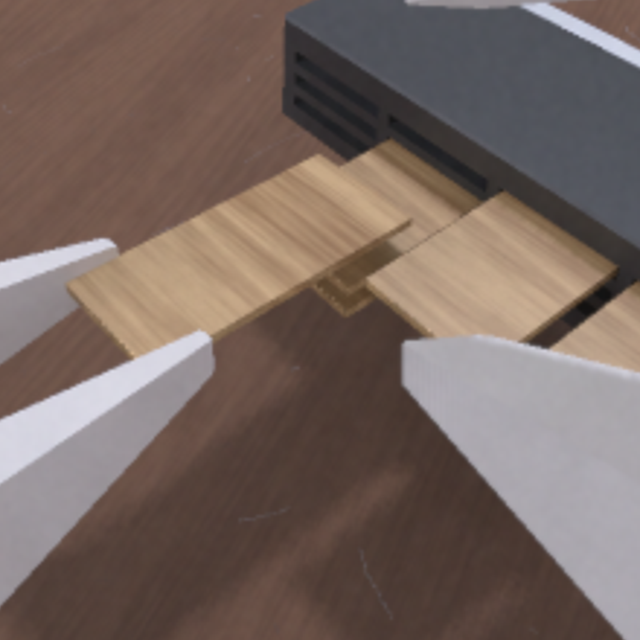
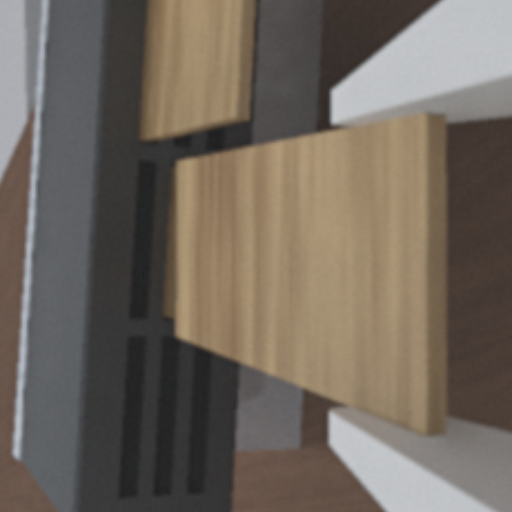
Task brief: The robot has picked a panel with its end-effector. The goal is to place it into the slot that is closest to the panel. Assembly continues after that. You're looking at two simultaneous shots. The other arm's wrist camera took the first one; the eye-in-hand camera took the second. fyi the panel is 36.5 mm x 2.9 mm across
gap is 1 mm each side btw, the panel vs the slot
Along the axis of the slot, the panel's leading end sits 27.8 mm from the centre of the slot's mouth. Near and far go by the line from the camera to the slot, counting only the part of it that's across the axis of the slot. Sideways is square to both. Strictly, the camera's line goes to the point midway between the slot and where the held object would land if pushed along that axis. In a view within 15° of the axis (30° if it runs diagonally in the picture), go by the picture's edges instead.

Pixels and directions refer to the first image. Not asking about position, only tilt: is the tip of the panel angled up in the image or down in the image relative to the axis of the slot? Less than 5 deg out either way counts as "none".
none
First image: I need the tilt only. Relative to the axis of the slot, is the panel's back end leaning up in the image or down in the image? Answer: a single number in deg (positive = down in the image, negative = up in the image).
-1
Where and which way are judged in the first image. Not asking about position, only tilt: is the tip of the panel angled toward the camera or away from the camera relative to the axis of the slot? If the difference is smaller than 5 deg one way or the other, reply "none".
none
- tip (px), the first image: x=363, y=188
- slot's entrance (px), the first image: x=435, y=151
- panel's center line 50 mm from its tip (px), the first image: x=222, y=265
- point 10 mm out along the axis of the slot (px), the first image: x=411, y=165
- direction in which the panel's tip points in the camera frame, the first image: [0.80, -0.35, 0.49]
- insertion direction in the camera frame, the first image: [0.80, -0.38, 0.47]
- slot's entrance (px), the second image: x=143, y=239
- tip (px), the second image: x=182, y=248
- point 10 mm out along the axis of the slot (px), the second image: x=157, y=241
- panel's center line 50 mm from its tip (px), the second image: x=292, y=259
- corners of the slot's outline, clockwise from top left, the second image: x=138, y=159, x=157, y=161, x=147, y=319, x=128, y=319
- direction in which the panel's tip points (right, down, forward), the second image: [-0.31, 0.02, 0.95]
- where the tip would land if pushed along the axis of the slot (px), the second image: x=139, y=243
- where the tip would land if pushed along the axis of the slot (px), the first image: x=433, y=147
